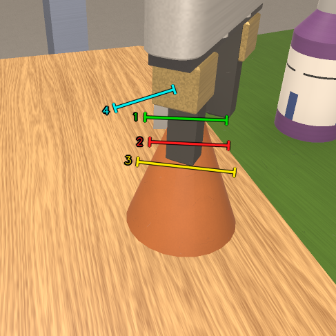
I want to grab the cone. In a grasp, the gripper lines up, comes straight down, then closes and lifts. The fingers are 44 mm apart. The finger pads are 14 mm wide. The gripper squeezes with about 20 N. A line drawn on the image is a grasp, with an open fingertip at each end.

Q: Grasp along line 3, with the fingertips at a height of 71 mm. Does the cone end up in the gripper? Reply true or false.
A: false
